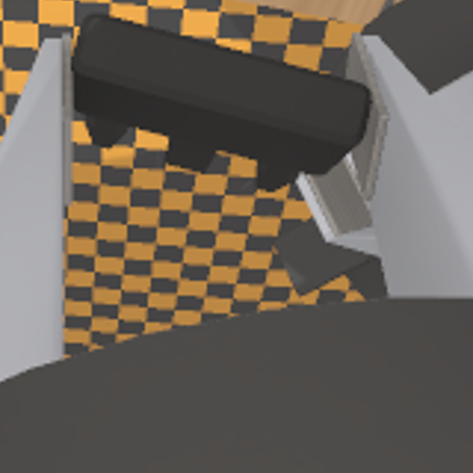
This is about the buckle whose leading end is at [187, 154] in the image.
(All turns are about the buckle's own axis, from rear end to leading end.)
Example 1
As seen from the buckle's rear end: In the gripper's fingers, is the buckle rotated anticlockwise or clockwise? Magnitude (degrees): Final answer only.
16° clockwise
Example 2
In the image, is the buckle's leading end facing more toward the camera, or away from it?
Away
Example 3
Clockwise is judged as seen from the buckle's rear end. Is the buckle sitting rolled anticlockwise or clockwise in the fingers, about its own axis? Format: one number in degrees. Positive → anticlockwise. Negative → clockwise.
-16
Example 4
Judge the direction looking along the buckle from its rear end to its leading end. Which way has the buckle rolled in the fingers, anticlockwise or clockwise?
Clockwise
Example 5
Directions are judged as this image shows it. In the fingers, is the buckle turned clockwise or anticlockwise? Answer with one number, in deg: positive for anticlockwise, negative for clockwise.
-16
